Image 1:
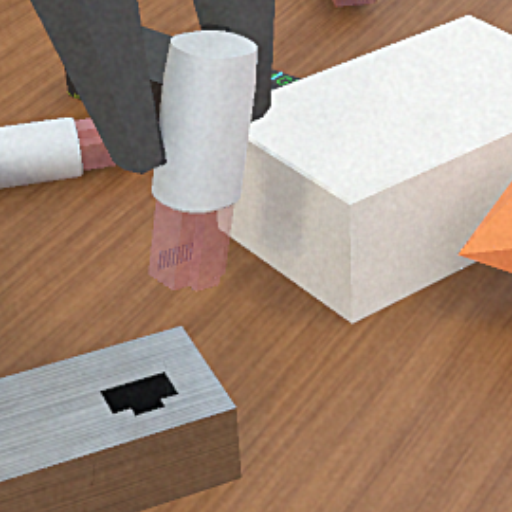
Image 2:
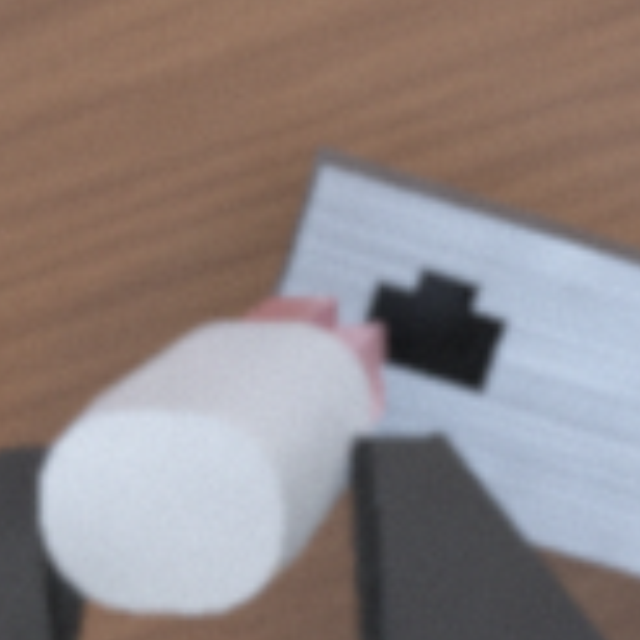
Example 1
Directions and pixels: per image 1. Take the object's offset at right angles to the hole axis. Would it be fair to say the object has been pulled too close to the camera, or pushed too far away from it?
pushed
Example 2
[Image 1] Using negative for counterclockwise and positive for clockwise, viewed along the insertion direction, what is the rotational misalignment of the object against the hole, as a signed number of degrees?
-20°
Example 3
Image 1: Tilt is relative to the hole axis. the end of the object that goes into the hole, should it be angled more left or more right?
right
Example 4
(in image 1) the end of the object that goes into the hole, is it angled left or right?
left
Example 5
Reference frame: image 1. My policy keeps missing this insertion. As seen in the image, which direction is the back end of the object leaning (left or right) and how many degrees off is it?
Right, 11 degrees
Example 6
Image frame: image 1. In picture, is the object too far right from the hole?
Yes
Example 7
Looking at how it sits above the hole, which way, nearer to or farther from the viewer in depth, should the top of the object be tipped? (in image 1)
Toward the viewer
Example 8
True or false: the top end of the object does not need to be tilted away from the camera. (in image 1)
True
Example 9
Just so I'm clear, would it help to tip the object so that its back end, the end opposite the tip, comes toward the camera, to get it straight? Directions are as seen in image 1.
Yes
